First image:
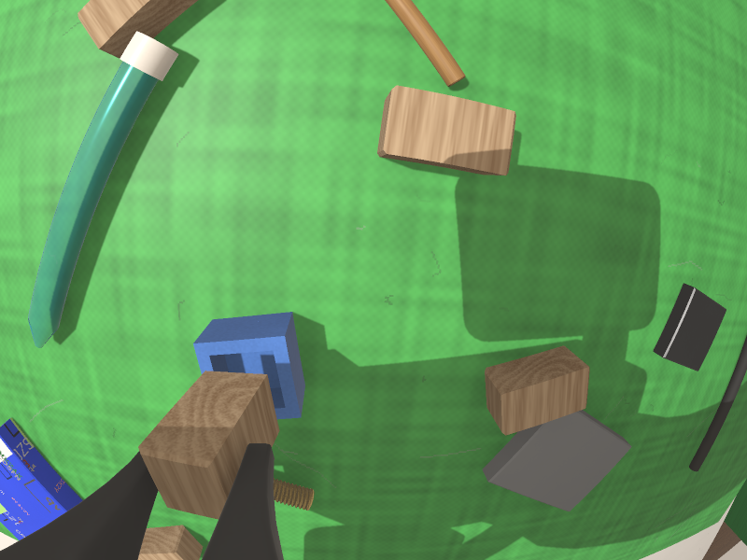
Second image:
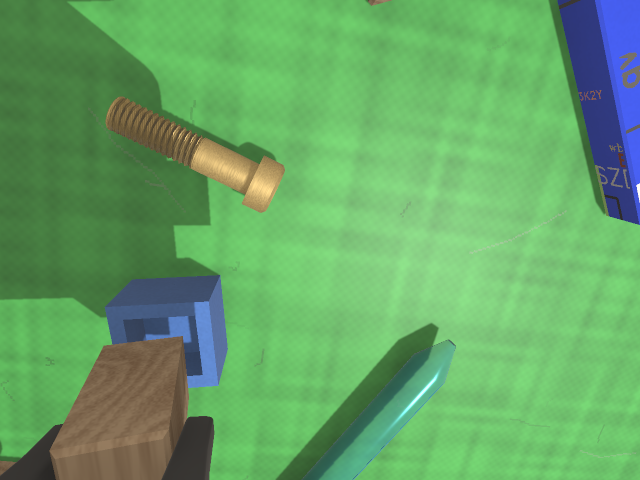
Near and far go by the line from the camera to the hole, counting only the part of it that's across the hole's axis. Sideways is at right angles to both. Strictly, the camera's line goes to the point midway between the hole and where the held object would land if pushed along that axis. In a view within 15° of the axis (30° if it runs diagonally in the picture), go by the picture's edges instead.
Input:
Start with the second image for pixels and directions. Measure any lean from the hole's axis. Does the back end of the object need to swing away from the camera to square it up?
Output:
Yes

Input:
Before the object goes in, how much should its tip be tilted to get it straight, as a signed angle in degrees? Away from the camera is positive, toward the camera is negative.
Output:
-6°

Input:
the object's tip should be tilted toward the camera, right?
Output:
yes

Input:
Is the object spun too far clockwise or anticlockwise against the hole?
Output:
clockwise

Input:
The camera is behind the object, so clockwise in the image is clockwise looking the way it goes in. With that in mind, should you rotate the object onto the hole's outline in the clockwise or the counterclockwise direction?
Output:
Rotate it in the counterclockwise direction.

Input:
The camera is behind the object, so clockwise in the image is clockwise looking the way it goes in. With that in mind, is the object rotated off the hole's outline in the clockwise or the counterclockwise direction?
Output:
It's rotated off in the clockwise direction.

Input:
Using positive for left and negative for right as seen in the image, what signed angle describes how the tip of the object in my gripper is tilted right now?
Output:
8°

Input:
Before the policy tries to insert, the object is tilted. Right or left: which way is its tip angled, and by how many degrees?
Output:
Left, 8 degrees
